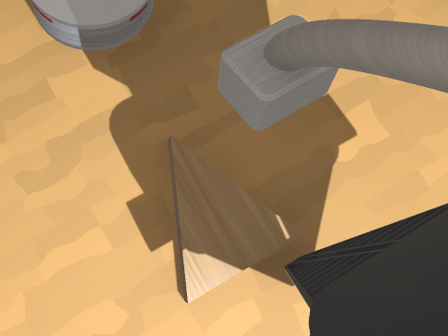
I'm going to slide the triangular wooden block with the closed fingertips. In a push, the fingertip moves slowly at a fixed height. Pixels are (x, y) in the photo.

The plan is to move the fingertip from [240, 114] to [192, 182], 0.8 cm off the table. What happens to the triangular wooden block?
It slides, and turns counterclockwise by about 25° (seen from above).
